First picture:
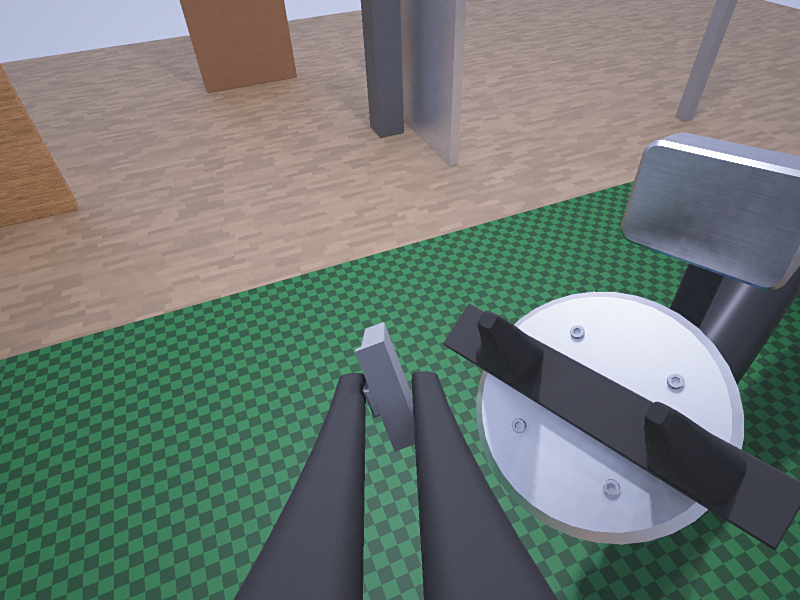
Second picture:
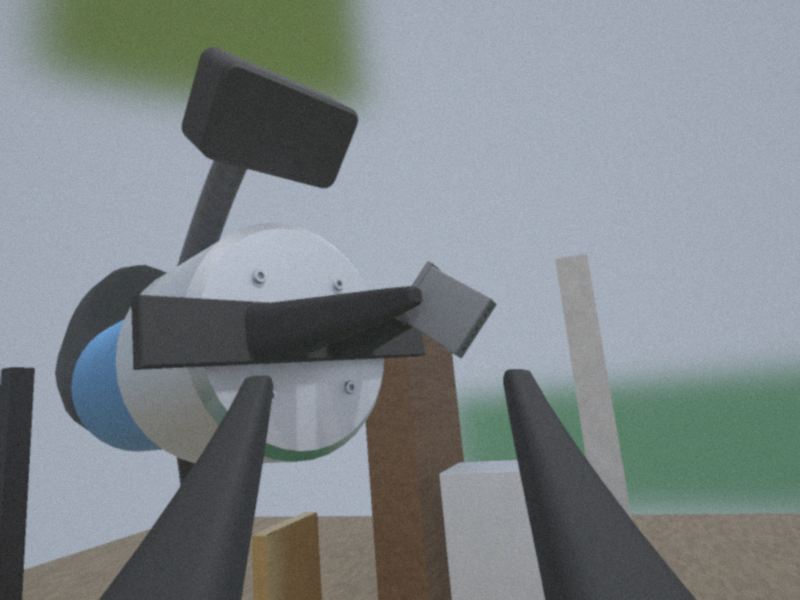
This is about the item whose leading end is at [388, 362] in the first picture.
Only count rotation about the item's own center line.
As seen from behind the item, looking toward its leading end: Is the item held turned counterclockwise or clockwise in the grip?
counterclockwise
